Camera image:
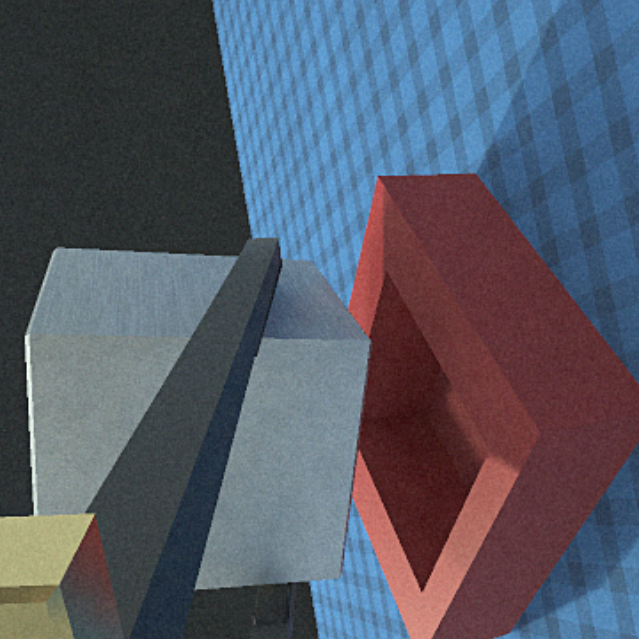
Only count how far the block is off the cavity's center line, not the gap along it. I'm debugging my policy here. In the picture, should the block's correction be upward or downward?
Downward

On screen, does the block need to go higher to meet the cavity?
No

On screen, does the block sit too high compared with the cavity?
Yes

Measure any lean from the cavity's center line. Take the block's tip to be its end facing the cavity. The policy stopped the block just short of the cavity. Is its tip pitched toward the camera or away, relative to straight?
Its tip is pitched toward the camera.

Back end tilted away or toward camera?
away

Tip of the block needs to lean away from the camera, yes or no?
Yes

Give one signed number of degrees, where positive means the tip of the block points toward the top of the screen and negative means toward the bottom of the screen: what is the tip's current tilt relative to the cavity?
-8

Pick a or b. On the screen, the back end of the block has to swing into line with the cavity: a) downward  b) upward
a
